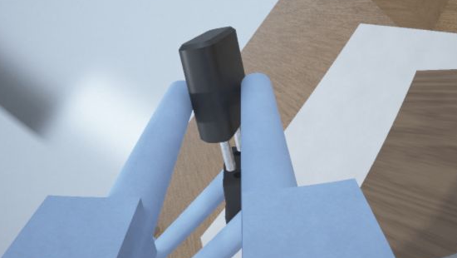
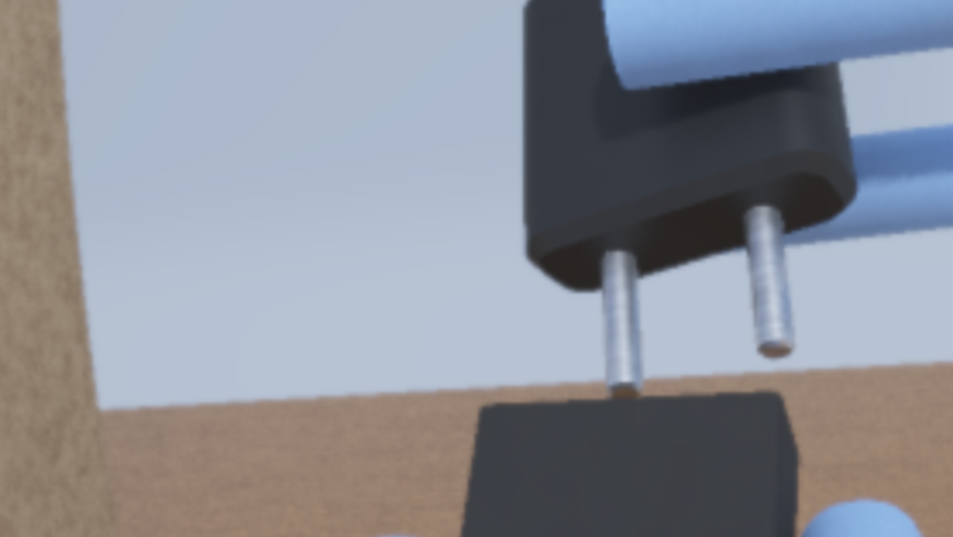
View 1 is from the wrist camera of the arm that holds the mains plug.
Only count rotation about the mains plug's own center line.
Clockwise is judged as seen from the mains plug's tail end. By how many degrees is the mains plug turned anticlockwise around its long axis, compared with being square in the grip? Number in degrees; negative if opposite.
-14
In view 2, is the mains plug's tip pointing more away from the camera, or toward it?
Toward
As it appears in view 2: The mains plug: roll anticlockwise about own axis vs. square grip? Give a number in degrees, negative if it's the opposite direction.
14
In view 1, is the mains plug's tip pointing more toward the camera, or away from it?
Away
